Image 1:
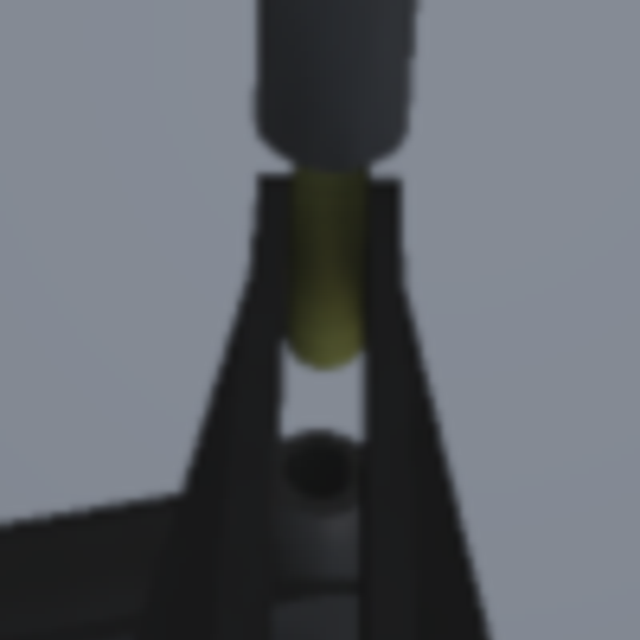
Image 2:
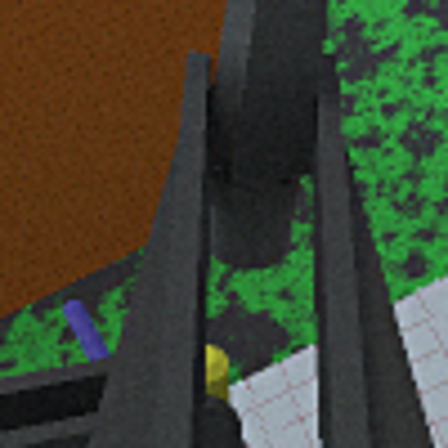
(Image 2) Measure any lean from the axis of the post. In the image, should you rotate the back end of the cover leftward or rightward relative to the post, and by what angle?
Leftward, 5°
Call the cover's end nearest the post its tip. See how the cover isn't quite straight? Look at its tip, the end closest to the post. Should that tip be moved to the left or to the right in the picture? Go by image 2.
Right
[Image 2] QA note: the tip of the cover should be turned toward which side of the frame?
Right
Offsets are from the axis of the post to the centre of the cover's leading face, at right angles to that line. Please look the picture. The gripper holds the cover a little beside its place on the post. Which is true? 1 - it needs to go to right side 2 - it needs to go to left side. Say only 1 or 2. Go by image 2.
2
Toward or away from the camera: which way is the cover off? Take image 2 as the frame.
Away from the camera
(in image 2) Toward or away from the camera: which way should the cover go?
Toward the camera
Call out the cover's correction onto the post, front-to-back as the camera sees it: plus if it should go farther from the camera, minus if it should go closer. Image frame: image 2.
-2.0 mm
